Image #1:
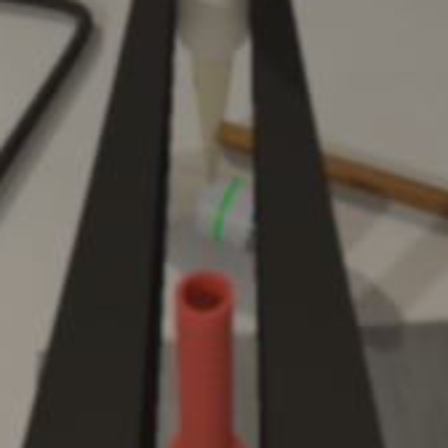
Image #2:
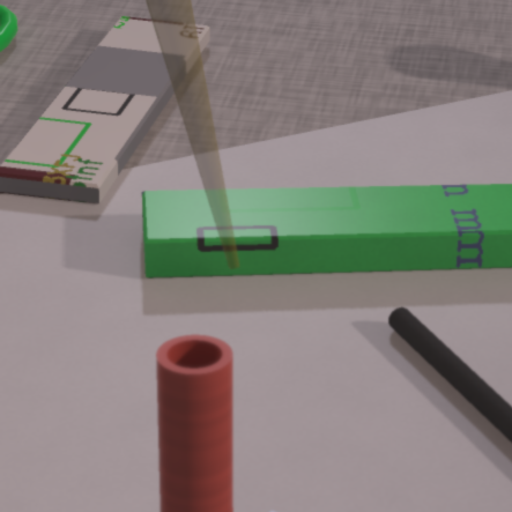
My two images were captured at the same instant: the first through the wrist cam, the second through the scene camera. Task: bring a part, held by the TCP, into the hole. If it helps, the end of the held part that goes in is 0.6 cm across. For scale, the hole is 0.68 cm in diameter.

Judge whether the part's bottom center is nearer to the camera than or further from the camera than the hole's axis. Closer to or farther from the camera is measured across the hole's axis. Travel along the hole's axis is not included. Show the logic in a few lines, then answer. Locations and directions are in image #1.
Image #1: bottom at (211, 181), hole at (203, 293)
Image #2: bottom at (234, 267), hole at (194, 354)
Let g be the gap along the axis, d the offset away from image #1's camera, and s the offset to the right in image #1
s ≈ 1.3 mm
In image #1 it looks 16.5 mm out along the axis: 0.63 g + 0.77 d = 16.5
In image #2 it looks 10.0 mm out along the axis: 0.85 g - 0.38 d - 0.36 s = 10.0
Solving: g = 16.0 mm, d = 8.3 mm
Answer: further

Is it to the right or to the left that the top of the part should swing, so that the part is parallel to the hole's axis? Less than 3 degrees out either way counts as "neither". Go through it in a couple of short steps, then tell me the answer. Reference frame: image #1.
Bottom at (211, 181)
30 mm back along its center line: (212, 81)
If it were straight, that would be at (209, 28)
The difference has a component of 1.4 px to the right
At about 7.36 px/mm, that's 1.4 / 7.36 = 0.2 mm
Its top leans asin(0.2 / 30) = 0° that way
Answer: neither

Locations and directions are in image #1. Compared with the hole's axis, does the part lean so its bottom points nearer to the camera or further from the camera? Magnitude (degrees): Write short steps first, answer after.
If it were straight, the part would be seen about 44° from end-on
It's seen about 26° from end-on
Its top leans 44 - 26 = 18° nearer to the camera, so its bottom points further from the camera
Answer: 18 degrees further
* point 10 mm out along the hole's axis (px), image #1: (203, 250)
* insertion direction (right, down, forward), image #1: [0.00, 0.83, 0.56]
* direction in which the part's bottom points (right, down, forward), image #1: [-0.01, 0.61, 0.79]
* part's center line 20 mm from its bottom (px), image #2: (193, 101)
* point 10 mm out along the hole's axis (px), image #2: (193, 283)
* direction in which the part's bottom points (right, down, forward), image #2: [0.18, 0.93, 0.32]
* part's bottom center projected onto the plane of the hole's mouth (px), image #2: (234, 383)
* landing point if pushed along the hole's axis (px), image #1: (211, 252)
